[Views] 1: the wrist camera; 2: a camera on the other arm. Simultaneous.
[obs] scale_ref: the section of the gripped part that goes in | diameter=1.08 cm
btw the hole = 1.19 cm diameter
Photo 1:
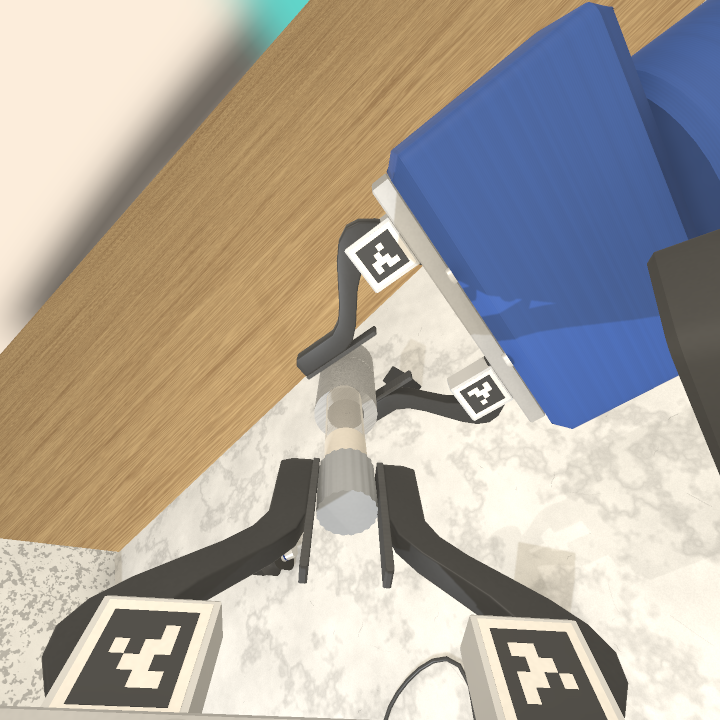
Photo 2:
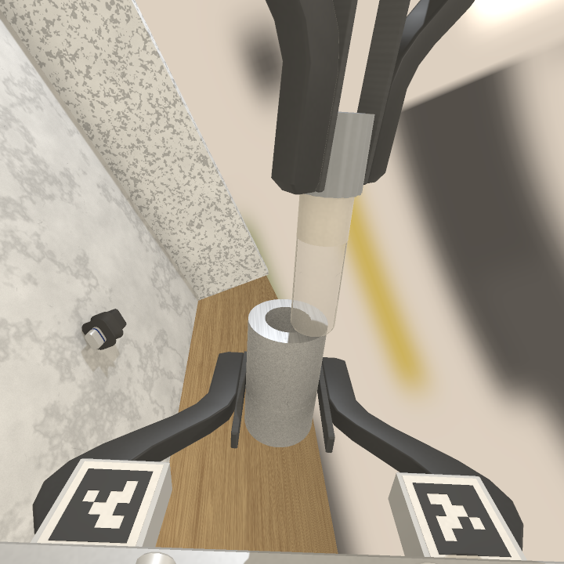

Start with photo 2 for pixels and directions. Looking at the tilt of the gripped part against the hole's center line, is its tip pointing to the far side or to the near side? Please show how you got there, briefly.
If it were straight, the gripped part would be seen about 57° from end-on
It's seen about 55° from end-on
Its rear end leans 57 - 55 = 2° to the near side, so its tip points to the far side
So: far side
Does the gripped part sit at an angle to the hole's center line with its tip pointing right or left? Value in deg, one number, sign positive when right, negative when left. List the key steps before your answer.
Tip at (312, 324)
30 mm back along its center line: (325, 203)
If it were straight, that would be at (329, 202)
The difference has a component of 3.4 px left
At about 4.93 px/mm, that's 3.4 / 4.93 = 0.7 mm
Its rear end leans asin(0.7 / 30) = 1° that way, so its tip points right
So: 1
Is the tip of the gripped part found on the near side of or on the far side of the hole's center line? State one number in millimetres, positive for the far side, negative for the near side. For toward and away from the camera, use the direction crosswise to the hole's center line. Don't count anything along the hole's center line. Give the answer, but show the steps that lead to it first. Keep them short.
Photo 2: tip at (312, 324), hole at (288, 318)
Photo 1: tip at (343, 398), hole at (345, 414)
Let g be the gap along the axis, d the offset away from photo 2's camera, and s the offset to the right in photo 2
s ≈ 6.1 mm
In photo 2 it looks -0.8 mm out along the axis: 0.84 g + 0.54 d - 0.02 s = -0.8
In photo 1 it looks -0.8 mm across the axis (right is positive): -0.84 d - 0.54 s = -0.8
Solving: g = 1.1 mm, d = -3.0 mm
So: -3.0
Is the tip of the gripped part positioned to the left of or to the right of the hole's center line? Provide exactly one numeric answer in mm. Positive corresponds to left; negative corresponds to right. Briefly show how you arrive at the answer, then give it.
Tip at (312, 324), hole at (288, 318)
Gap along the axis ≈ 1.1 mm
Pushed straight in, it lands at (311, 328)
Its miss has a component of 24.4 px right
Scale that way ≈ 3.99 px/mm
Offset = 24.4 / 3.99 = 6.1 mm
So: -6.1
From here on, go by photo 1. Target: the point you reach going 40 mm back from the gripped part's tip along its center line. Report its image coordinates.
(346, 491)
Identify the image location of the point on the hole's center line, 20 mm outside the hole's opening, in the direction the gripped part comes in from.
(344, 454)
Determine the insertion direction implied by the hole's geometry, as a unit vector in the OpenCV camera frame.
[-0.01, -0.45, 0.89]
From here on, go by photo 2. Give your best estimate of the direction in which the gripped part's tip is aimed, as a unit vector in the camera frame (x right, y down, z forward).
[-0.05, 0.88, 0.47]
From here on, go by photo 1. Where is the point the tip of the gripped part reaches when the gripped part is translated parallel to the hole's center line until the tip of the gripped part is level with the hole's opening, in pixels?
(343, 396)
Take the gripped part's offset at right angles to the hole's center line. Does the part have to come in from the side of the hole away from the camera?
No
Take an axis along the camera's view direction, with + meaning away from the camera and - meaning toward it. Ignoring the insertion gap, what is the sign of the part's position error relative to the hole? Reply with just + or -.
-
